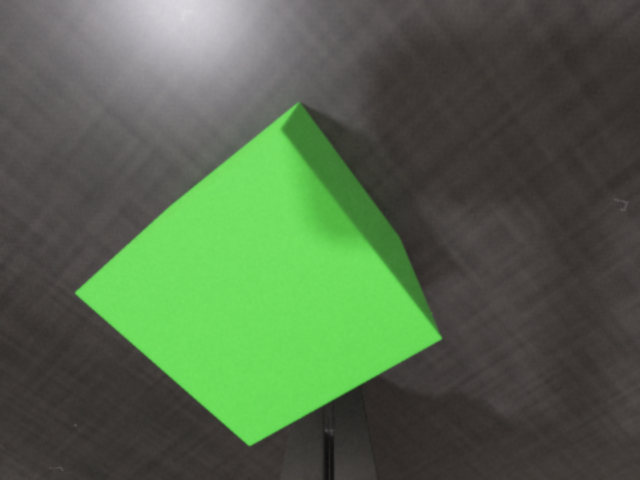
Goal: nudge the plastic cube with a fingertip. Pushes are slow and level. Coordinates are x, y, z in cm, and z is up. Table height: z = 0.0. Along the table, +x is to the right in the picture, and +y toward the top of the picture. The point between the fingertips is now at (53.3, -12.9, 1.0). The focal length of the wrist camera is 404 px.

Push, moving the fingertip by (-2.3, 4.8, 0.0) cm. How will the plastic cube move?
It slides, and turns clockwise by about 40° (seen from above).

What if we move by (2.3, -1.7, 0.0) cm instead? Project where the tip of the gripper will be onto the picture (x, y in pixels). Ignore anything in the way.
(399, 456)
